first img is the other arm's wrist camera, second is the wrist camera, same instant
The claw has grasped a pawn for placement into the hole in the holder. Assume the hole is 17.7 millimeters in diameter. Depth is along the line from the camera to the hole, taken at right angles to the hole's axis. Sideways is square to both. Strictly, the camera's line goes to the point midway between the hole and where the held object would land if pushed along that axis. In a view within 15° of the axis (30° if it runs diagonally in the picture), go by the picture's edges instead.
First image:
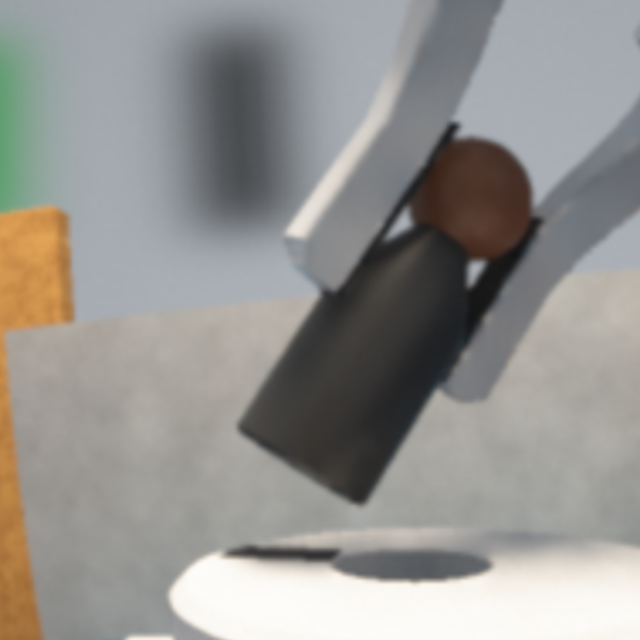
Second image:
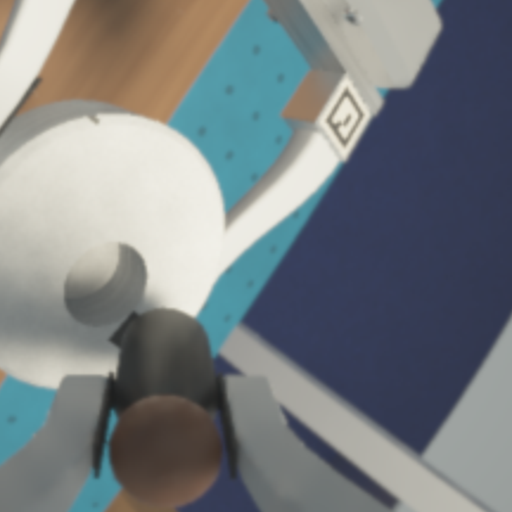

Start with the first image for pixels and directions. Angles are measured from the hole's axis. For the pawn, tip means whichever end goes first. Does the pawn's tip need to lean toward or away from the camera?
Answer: It needs to lean away from the camera.
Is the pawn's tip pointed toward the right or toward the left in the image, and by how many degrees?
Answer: Toward the left, 31.7°
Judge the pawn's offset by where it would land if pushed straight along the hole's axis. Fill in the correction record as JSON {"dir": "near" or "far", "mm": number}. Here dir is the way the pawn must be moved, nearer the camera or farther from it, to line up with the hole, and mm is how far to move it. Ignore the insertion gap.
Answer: {"dir": "near", "mm": 4}
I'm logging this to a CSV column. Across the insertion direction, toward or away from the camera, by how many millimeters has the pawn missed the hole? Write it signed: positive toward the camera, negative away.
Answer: -4
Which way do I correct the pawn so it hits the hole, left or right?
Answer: right
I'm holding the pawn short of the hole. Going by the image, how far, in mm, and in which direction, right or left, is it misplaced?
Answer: 12 mm, left
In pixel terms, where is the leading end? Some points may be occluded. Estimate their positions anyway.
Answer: (298,469)
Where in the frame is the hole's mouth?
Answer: (411,564)
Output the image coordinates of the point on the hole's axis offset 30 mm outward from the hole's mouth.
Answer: (412,286)
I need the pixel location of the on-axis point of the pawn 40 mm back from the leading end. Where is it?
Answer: (479,185)
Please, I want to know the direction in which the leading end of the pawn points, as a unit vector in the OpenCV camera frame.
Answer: [-0.51, 0.84, -0.17]
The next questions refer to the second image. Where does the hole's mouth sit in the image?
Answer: (106,285)
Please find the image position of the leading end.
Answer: (165,349)
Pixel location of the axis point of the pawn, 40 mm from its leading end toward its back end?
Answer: (165,459)
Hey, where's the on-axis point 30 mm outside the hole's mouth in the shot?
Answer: (192,366)
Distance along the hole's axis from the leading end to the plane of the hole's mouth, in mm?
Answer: 10 mm
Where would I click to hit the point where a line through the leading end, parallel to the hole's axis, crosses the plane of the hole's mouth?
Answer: (140,324)
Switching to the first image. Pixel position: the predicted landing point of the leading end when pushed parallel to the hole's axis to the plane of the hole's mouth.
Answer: (299,558)
